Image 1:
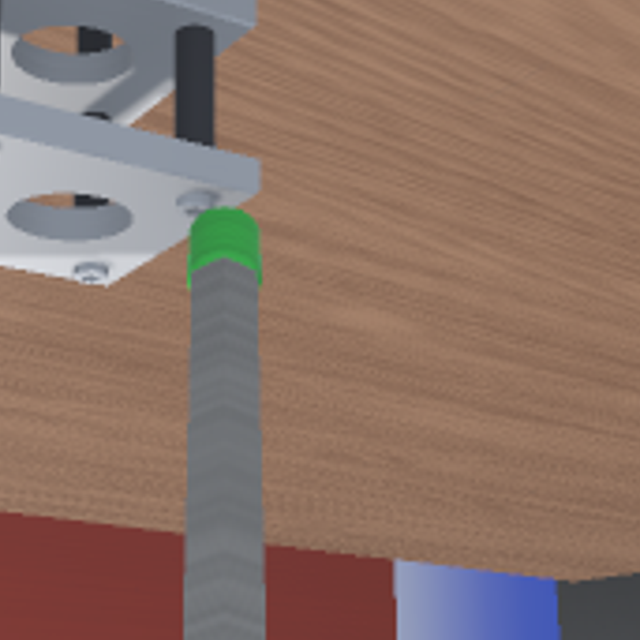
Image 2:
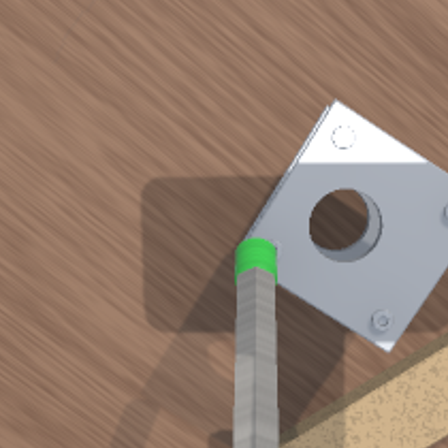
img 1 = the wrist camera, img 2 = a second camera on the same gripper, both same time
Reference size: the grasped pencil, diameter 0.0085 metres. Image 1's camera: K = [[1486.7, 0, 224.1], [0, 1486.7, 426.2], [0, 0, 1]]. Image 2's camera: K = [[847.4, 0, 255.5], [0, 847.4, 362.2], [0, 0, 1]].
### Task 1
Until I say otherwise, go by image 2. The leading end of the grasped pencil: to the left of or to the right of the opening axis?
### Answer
left

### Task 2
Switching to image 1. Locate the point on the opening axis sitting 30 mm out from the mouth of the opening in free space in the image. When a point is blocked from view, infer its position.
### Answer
(65, 458)

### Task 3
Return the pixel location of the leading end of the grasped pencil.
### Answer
(224, 230)

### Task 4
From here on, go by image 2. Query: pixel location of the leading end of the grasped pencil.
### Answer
(256, 251)

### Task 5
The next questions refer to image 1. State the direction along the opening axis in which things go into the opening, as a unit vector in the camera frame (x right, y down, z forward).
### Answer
[-0.01, -0.97, 0.24]

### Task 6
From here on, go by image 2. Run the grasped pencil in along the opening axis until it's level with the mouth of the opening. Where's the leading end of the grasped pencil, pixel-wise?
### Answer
(256, 249)

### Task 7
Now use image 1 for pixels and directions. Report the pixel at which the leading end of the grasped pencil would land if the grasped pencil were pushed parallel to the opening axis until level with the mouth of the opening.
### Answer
(224, 201)

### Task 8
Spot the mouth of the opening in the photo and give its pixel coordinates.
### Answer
(70, 218)

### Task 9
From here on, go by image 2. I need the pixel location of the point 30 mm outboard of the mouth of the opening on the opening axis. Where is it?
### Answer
(362, 239)

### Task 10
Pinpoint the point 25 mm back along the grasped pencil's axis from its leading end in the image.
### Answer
(256, 333)

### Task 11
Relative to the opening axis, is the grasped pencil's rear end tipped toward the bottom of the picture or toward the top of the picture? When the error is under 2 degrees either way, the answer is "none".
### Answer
down

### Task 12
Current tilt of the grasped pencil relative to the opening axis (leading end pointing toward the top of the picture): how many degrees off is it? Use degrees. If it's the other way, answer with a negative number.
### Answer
31.3

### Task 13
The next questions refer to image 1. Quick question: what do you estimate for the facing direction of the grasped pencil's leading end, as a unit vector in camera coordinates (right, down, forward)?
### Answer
[0.00, -0.71, 0.71]

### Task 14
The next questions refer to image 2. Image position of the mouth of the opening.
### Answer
(345, 226)

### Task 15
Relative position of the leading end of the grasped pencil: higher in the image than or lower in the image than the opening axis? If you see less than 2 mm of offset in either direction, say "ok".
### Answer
lower

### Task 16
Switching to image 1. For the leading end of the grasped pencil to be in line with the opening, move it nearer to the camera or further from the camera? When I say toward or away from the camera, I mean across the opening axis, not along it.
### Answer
further

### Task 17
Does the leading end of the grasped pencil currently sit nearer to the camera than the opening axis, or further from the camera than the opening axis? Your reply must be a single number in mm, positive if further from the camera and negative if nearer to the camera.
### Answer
-6.0
